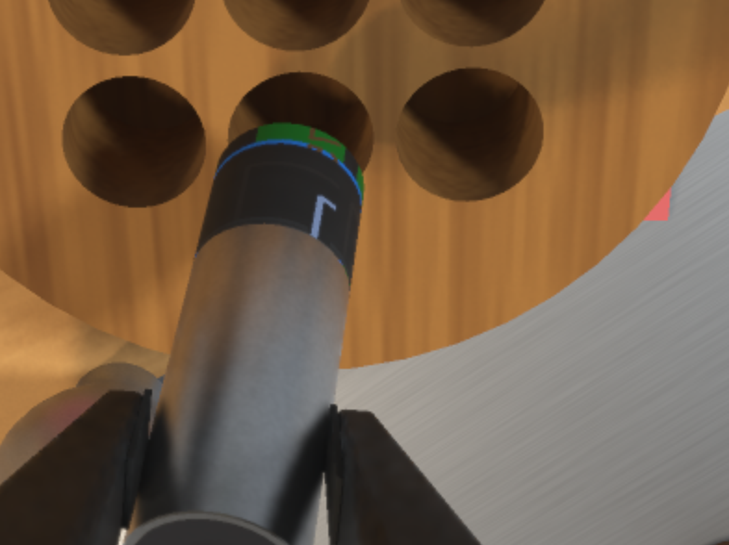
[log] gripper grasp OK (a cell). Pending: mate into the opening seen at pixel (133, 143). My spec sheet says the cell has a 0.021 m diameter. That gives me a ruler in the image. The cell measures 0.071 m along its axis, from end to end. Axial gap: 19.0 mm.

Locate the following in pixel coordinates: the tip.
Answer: (289,182)

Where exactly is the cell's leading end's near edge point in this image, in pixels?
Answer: (299,123)

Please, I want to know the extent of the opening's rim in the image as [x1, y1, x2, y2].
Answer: [61, 76, 206, 207]

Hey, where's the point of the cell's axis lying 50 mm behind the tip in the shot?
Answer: (238,443)

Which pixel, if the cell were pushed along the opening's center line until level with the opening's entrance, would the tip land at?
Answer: (292,125)

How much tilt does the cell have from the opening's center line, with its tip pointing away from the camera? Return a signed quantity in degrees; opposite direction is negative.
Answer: -12.7

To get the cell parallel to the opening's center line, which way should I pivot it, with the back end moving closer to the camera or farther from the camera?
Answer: closer

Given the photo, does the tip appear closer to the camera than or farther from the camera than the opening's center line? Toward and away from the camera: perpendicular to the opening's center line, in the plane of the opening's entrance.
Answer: closer
